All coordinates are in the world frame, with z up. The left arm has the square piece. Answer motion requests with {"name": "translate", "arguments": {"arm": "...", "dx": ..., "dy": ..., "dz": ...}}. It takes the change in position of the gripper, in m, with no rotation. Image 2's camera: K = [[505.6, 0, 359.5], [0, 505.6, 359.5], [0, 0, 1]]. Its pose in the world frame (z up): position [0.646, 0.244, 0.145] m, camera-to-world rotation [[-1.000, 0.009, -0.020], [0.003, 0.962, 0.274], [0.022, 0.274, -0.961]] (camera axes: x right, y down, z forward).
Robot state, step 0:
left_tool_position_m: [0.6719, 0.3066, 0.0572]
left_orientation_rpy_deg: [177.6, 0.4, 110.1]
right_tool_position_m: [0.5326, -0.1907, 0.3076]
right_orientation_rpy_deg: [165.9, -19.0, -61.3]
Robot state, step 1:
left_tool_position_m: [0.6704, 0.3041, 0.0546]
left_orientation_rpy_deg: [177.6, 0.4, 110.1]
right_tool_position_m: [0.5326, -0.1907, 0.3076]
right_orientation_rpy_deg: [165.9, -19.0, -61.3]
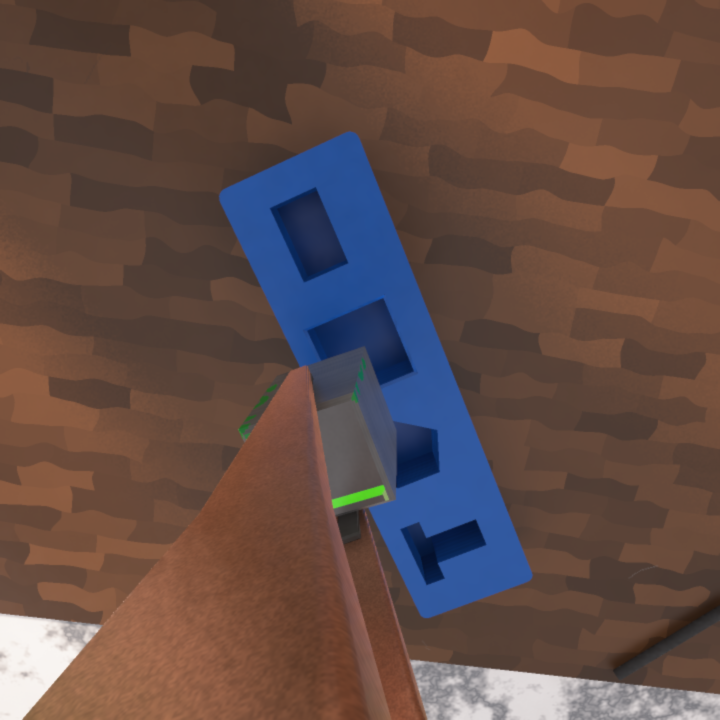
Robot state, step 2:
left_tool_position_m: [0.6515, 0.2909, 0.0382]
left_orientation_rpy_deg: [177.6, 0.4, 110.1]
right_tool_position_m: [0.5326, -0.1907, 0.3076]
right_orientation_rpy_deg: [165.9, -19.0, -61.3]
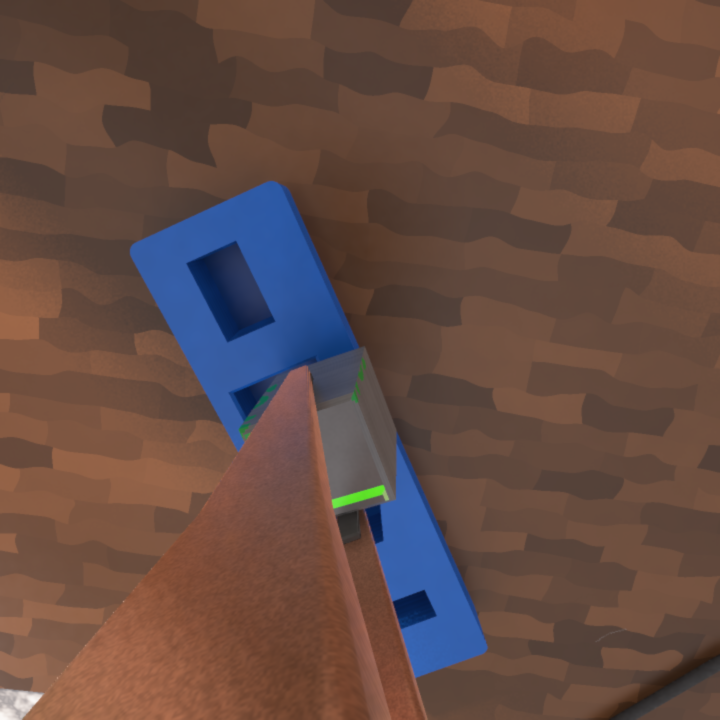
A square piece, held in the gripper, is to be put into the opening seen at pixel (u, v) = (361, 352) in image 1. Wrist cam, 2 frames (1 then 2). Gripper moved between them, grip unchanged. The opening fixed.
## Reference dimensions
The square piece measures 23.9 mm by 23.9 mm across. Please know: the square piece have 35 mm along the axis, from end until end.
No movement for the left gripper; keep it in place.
{"name": "translate", "arguments": {"arm": "left", "dx": 0.0000, "dy": 0.0000, "dz": 0.0000}}
